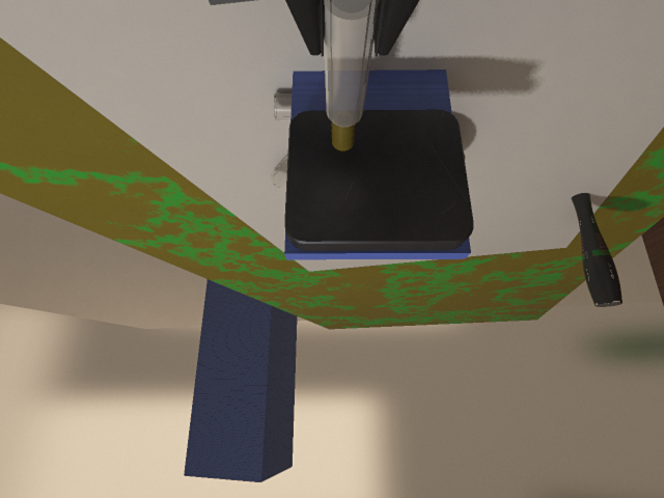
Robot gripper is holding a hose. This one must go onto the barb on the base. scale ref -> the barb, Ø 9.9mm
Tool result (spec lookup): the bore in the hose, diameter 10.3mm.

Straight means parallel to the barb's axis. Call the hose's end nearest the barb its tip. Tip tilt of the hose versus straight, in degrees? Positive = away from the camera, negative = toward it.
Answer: +11°

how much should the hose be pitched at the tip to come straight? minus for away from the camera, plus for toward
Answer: +11°

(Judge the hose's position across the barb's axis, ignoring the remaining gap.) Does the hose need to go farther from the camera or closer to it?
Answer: Farther from the camera, by 1.3 mm.

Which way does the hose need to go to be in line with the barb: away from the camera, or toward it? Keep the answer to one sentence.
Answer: It needs to go away from the camera.

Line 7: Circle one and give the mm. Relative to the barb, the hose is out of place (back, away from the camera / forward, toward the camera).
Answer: Forward, toward the camera, 1.3 mm
